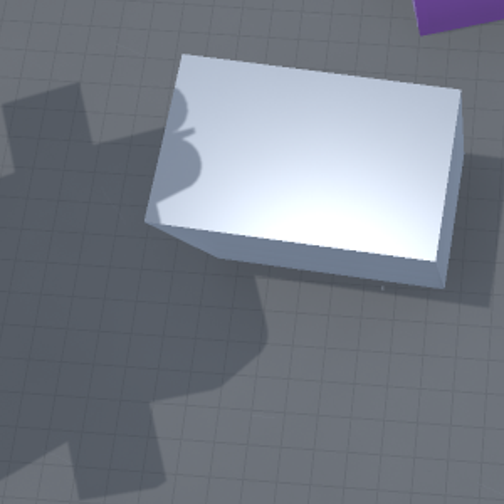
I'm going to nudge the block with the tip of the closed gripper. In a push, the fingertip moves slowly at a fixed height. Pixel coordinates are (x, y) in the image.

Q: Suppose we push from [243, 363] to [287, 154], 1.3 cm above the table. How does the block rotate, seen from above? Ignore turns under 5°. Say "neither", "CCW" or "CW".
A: CW
